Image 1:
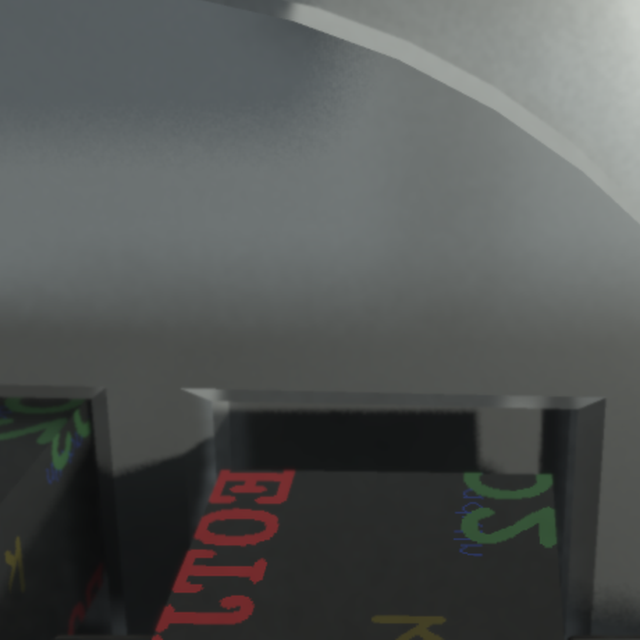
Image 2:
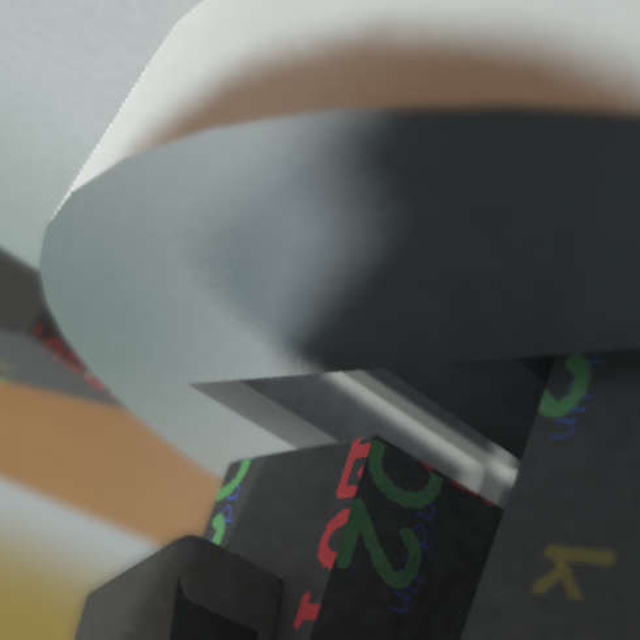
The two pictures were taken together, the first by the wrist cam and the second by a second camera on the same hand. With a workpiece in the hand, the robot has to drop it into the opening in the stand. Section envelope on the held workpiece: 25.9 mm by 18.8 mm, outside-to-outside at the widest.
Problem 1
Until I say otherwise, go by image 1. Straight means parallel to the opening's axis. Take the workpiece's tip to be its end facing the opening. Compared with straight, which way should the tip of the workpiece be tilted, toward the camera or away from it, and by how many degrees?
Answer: Away from the camera, 7°
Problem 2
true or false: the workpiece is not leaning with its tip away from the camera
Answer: true
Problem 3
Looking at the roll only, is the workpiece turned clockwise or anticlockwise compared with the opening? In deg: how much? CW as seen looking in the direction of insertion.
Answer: anticlockwise, 1 degree
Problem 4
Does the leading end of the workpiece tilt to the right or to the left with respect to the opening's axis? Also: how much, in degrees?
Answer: right, 1 degree
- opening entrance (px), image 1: (393, 541)
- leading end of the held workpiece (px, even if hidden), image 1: (390, 563)
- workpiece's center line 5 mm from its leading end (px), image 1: (384, 605)
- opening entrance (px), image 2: (432, 477)
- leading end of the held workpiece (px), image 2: (420, 511)
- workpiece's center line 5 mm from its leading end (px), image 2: (404, 571)
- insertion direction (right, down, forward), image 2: [0.33, -0.84, 0.42]
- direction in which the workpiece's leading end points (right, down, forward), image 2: [0.24, -0.84, 0.49]
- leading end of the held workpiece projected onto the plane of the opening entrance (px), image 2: (433, 477)
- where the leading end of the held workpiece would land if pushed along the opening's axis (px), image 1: (393, 543)
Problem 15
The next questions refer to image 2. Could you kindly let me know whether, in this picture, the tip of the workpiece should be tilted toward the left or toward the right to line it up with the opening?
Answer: The tip should be tilted toward the right.
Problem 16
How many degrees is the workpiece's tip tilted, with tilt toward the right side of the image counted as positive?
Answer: -5°
